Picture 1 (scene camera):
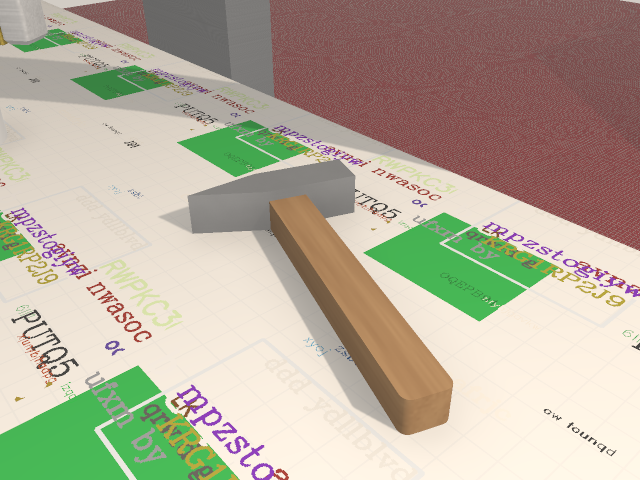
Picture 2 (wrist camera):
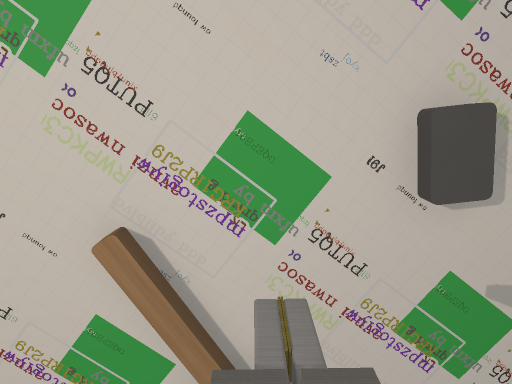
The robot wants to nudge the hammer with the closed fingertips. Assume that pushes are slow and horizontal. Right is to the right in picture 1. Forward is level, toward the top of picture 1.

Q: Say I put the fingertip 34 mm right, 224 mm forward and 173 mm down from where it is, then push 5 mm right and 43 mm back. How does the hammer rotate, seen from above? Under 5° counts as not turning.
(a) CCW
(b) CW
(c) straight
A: a
